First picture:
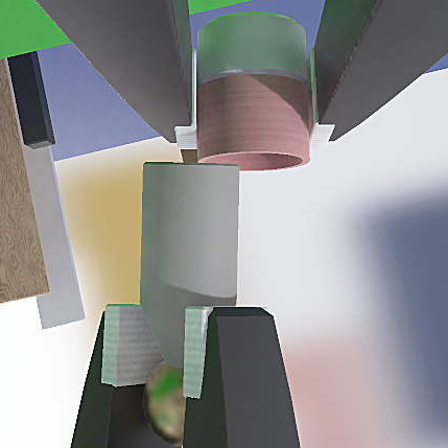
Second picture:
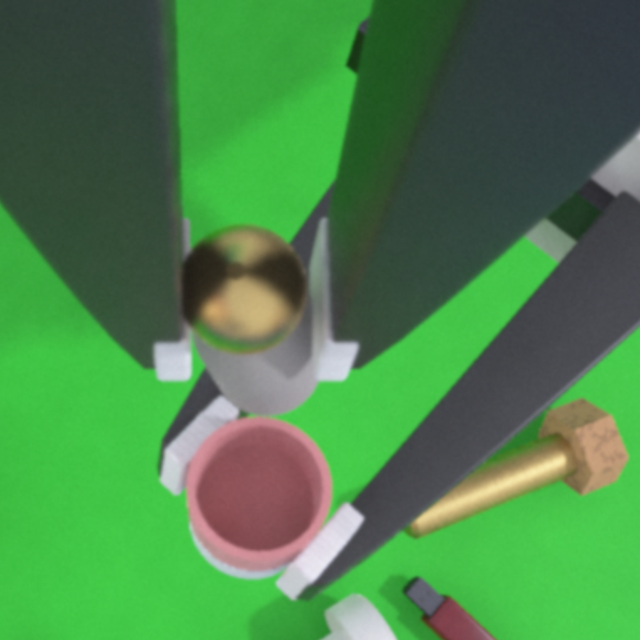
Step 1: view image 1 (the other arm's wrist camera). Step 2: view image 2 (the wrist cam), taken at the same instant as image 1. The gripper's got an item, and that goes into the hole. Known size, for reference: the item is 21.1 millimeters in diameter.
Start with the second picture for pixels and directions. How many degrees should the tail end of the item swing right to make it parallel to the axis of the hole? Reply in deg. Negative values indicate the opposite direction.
8
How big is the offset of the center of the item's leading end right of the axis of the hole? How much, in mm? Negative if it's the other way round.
1.8
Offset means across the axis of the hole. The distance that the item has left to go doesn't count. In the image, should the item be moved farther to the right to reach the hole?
No
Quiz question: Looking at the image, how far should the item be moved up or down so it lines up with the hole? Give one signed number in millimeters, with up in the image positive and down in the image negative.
-23.8 mm
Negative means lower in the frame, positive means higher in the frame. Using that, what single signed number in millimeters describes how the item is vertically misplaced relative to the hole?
+23.8 mm
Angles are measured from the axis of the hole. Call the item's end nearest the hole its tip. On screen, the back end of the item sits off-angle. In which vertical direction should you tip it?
Up
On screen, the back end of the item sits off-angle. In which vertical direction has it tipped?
Down
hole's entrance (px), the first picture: (253, 162)
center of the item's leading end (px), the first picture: (191, 163)
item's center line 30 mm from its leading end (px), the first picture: (188, 300)
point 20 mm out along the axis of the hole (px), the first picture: (255, 243)
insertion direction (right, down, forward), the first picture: [-0.01, -0.98, 0.17]
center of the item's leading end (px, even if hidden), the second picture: (267, 362)
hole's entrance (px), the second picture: (259, 487)
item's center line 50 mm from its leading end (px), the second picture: (243, 292)
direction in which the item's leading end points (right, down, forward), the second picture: [0.13, 0.18, 0.98]
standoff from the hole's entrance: 3.4 mm
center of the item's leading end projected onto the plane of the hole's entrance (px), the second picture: (266, 368)
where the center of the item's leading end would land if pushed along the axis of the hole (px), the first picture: (191, 147)
